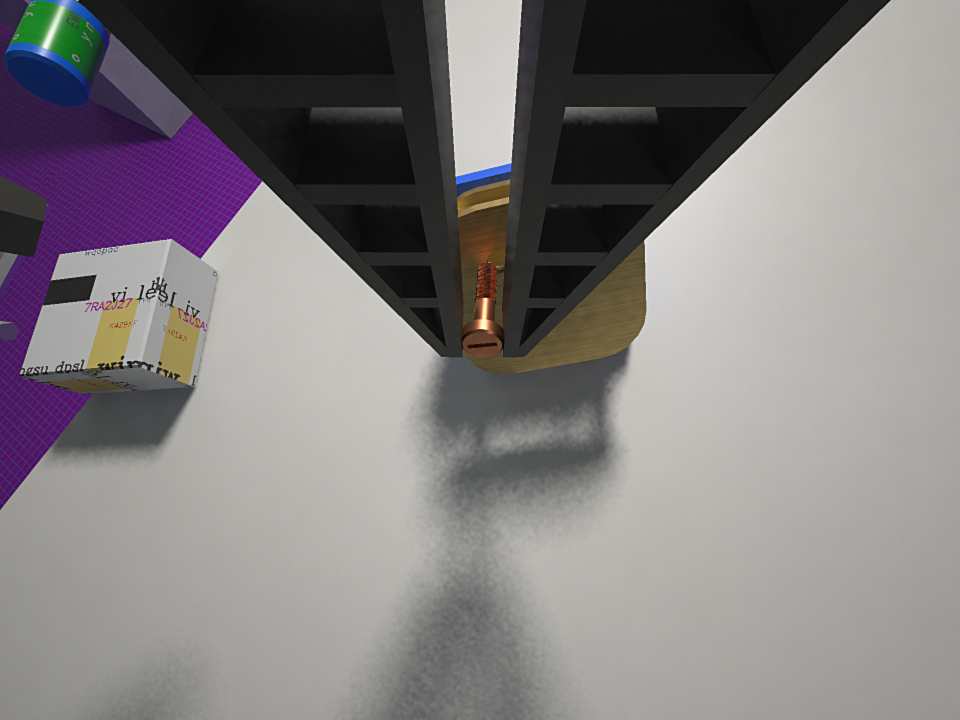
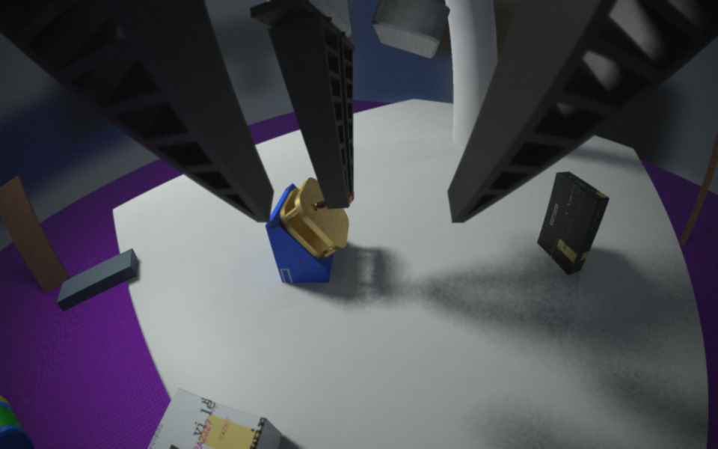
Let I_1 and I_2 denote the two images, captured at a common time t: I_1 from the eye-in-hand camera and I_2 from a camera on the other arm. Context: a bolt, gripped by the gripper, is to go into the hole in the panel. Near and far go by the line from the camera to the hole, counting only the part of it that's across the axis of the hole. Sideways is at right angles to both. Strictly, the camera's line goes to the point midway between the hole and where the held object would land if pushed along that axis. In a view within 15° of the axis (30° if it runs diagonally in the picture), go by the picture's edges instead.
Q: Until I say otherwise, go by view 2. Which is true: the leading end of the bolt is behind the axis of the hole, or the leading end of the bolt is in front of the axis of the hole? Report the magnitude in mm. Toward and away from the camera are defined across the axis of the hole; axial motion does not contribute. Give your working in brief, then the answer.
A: View 2: tip at [317, 206], hole at [314, 207]
View 1: tip at [487, 269], hole at [498, 262]
Let g be the gap along the axis, d the offset away from view 2's camera, and s the offset downward in view 2
s ≈ 0.4 mm
In view 2 it looks 2.1 mm out along the axis: 0.89 g + 0.45 d = 2.1
In view 1 it looks -2.7 mm across the axis (right is positive): 0.99 d - 0.16 s = -2.7
Solving: g = 3.7 mm, d = -2.7 mm
So: In front, 2.7 mm
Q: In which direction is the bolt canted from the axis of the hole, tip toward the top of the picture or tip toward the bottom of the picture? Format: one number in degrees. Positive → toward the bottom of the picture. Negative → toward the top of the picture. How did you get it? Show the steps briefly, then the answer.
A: Tip at [317, 206]
20 mm back along its center line: [343, 198]
If it were straight, that would be at [339, 190]
The difference has a component of 8.6 px toward the bottom of the picture
At about 1.52 px/mm, that's 8.6 / 1.52 = 5.7 mm
Its rear end leans asin(5.7 / 20) = 17° that way, so its tip points toward the top of the picture
So: -17
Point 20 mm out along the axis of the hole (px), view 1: [500, 300]
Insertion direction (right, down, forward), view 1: [0.01, -0.59, 0.81]
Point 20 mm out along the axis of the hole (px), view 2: [336, 191]
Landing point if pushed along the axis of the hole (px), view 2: [313, 208]
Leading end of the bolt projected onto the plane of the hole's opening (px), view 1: [487, 263]
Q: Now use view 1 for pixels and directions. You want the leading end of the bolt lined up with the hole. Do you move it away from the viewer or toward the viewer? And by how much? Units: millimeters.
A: Toward, 0.1 mm
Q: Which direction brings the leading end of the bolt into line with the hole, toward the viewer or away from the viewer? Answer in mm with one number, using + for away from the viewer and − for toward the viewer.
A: -0.1
